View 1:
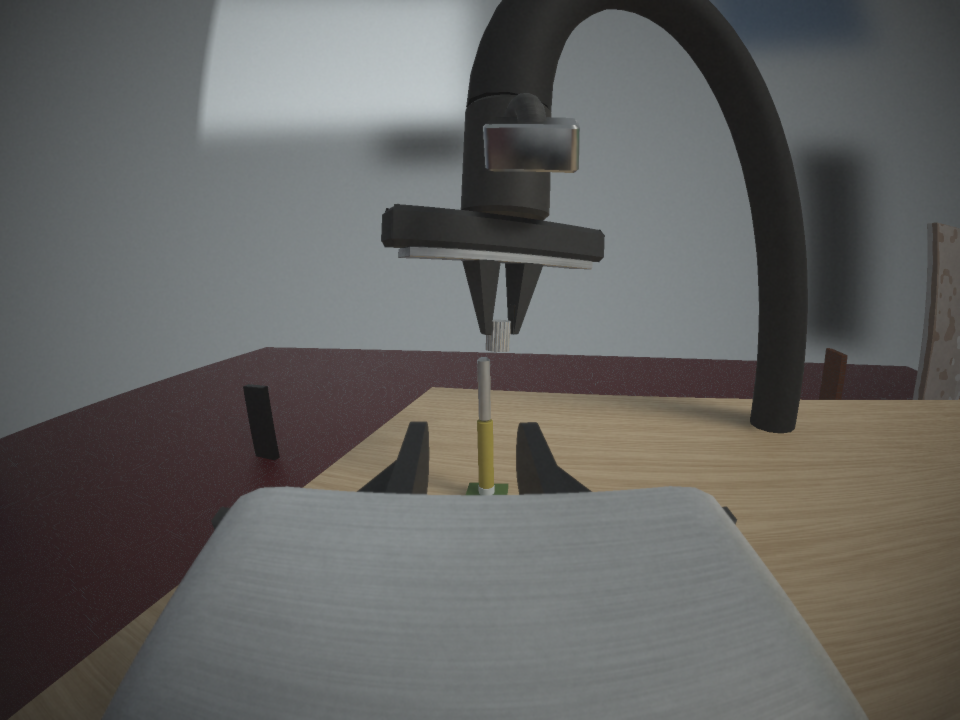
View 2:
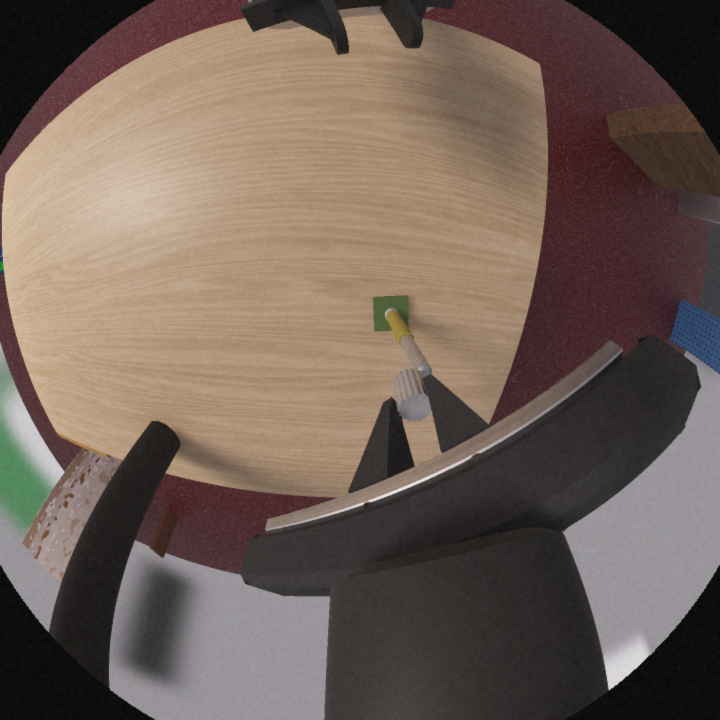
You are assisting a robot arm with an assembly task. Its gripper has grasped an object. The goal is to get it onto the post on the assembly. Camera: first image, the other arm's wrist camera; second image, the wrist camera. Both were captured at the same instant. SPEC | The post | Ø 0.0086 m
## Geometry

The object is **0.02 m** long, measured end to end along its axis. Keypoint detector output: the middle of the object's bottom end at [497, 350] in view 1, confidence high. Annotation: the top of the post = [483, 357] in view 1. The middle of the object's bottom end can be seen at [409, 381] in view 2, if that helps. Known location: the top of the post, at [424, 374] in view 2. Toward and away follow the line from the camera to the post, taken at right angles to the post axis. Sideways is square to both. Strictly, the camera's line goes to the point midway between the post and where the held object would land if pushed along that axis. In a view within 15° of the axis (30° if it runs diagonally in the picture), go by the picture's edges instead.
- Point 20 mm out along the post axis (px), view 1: [482, 328]
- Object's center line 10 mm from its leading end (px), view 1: [498, 335]
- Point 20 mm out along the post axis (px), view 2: [436, 396]
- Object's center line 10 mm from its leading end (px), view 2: [412, 394]
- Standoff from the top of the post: 5.2 mm
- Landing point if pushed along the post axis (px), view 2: [406, 376]
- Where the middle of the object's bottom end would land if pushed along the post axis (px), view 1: [497, 357]
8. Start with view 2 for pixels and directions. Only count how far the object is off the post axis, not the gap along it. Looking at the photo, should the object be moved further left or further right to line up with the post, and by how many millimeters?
Further right, 8.8 mm
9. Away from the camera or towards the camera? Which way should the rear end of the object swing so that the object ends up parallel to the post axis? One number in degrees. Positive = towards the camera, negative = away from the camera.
1
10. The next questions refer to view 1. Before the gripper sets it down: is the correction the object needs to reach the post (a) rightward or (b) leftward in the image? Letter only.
b
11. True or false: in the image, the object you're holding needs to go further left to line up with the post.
True
